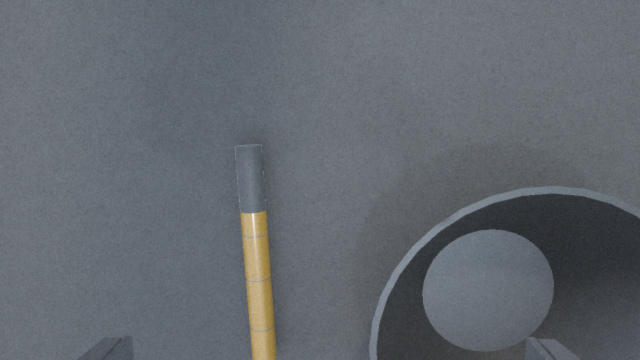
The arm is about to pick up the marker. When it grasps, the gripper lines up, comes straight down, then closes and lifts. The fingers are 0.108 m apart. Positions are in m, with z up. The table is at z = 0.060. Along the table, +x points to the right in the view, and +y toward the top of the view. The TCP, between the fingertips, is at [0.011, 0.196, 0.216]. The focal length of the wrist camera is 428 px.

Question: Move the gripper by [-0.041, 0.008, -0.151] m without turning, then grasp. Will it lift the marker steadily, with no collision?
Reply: Yes.
